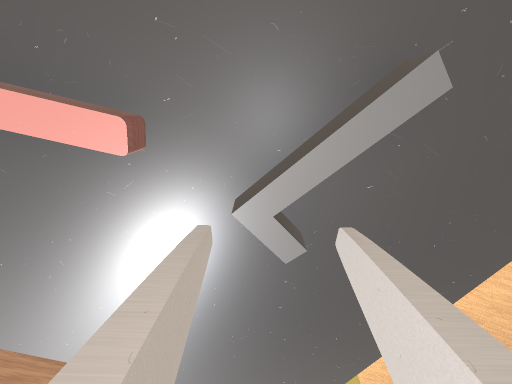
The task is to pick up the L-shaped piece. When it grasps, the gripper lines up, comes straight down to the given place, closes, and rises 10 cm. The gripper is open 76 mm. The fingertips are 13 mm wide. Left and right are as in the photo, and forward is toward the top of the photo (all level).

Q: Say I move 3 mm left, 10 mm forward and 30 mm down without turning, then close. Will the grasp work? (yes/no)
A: yes

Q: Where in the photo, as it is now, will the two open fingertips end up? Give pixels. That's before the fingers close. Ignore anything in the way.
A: (216, 196) and (320, 198)

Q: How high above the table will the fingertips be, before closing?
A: 13 mm

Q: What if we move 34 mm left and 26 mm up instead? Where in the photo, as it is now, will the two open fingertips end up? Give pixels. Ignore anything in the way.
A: (129, 266) and (286, 269)
